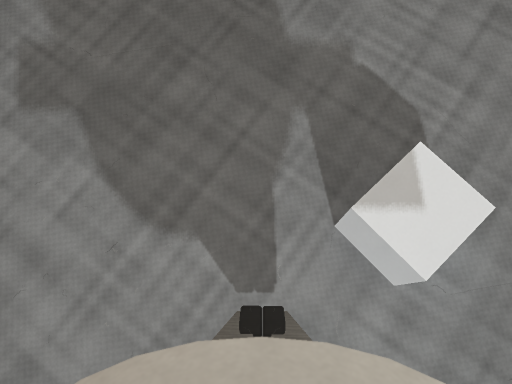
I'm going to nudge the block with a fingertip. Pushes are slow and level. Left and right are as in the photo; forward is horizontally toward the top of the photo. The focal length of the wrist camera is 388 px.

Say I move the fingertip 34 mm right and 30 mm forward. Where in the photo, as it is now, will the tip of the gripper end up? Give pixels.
(365, 221)

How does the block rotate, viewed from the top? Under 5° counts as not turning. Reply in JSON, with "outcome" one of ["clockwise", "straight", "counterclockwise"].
{"outcome": "clockwise"}
